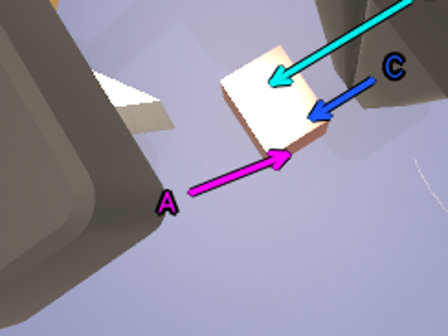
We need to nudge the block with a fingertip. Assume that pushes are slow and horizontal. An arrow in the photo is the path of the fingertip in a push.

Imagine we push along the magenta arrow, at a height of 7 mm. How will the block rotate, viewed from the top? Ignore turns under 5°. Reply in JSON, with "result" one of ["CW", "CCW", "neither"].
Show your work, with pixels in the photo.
The push goes from (191, 192) to (286, 154).
In the photo, it goes mostly right.
The center of mass is at (274, 108).
The push's line passes below the center of mass.
Pushing right, below the center of mass, turns it counterclockwise.
Answer: {"result": "CCW"}
